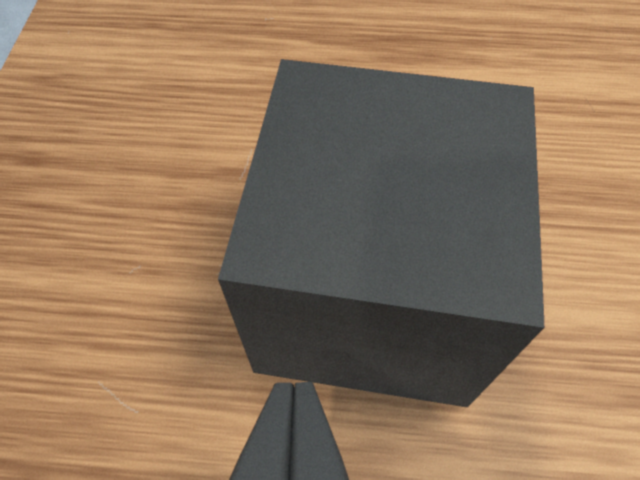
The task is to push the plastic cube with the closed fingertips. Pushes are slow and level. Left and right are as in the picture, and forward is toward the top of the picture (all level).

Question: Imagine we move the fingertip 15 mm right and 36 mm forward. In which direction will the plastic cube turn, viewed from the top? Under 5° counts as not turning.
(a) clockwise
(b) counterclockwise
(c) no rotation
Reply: c

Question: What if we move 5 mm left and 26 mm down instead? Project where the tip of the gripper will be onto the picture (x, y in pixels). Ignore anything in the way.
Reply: (277, 439)

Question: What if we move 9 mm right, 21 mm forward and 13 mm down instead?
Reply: (338, 333)

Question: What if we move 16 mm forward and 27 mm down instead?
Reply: (301, 370)
